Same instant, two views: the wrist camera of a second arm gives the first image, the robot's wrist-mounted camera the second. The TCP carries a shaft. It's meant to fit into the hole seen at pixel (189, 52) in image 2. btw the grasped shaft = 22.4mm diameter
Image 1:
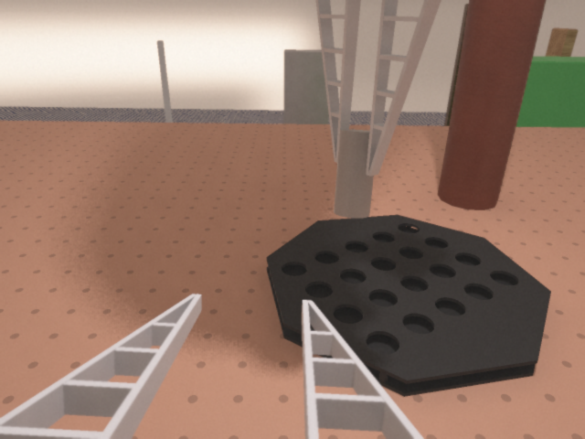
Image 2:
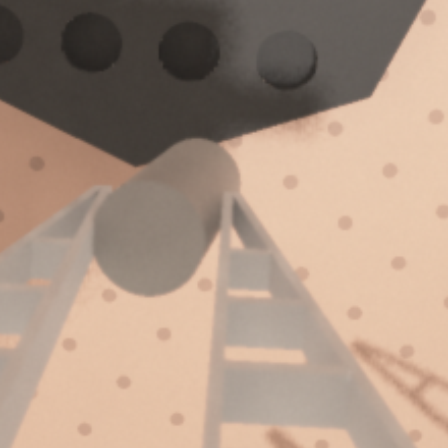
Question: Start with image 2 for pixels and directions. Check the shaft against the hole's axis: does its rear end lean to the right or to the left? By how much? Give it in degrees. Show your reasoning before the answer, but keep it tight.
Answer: Tip at (197, 181)
50 mm back along its center line: (147, 238)
If it were straight, that would be at (180, 276)
The difference has a component of 32.7 px to the left
At about 5.21 px/mm, that's 32.7 / 5.21 = 6.3 mm
Its rear end leans asin(6.3 / 50) = 7° that way, so its tip points to the right
Answer: 7° left
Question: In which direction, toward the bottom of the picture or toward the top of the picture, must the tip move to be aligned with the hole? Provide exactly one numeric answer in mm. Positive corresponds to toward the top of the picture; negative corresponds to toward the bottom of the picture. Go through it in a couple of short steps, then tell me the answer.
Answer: Tip at (197, 181), hole at (189, 52)
Gap along the axis ≈ 91.7 mm
Pushed straight in, it lands at (213, 93)
Its miss has a component of 41.3 px toward the bottom of the picture
Scale that way ≈ 2.62 px/mm
Offset = 41.3 / 2.62 = 15.8 mm
Answer: 15.8
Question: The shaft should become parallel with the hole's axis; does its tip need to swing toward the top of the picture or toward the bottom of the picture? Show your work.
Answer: Tip at (197, 181)
50 mm back along its center line: (147, 238)
If it were straight, that would be at (180, 276)
The difference has a component of 35.6 px toward the top of the picture
At about 4.87 px/mm, that's 35.6 / 4.87 = 7.3 mm
Its rear end leans asin(7.3 / 50) = 8° that way, so its tip points toward the bottom of the picture
Answer: Up
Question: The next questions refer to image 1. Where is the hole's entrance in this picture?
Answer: (348, 313)
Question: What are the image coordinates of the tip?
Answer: (351, 213)
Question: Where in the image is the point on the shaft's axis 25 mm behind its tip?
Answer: (355, 173)
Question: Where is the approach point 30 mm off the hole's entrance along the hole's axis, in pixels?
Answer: (351, 280)
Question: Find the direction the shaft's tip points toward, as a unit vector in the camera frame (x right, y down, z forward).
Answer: [-0.05, 0.96, 0.26]
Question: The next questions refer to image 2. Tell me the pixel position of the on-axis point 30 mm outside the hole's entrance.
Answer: (182, 69)
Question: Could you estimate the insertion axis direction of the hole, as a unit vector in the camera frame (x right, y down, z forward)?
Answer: [0.01, -0.18, 0.98]
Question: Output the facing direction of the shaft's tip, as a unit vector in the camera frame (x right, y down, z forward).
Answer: [0.13, -0.03, 0.99]
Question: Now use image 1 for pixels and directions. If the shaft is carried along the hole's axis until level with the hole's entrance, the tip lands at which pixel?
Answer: (341, 328)
